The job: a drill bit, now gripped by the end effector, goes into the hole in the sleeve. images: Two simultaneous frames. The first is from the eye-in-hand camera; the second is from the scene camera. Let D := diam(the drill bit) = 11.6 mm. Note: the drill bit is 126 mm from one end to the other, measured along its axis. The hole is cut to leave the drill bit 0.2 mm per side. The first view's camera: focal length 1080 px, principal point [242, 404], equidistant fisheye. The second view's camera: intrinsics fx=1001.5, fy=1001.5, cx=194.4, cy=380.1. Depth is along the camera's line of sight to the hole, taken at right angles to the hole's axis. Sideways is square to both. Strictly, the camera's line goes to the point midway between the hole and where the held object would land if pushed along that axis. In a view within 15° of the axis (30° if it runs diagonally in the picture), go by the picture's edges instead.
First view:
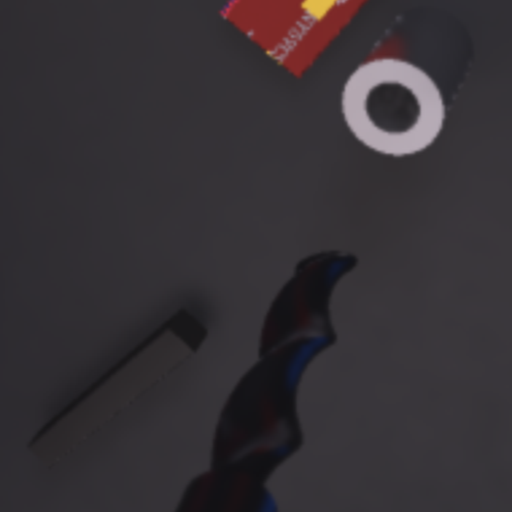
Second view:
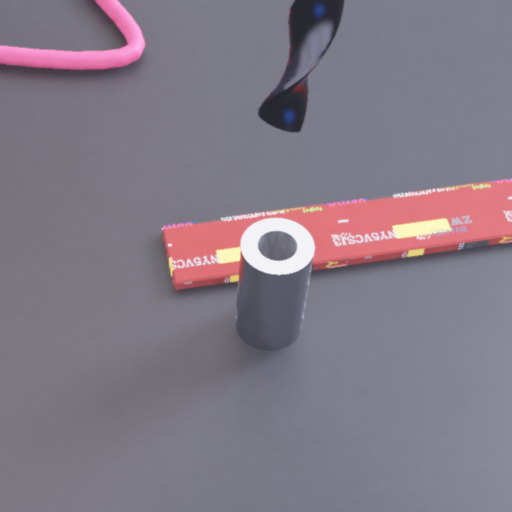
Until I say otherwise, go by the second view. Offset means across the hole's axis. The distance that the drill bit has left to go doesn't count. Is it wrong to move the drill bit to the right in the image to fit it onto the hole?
No
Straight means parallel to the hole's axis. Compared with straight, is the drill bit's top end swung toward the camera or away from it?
The top end is swung away from the camera.
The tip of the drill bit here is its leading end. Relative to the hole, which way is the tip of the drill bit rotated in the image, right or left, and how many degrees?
Left, 10.2 degrees
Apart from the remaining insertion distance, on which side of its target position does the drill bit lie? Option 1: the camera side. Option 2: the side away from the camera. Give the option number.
1
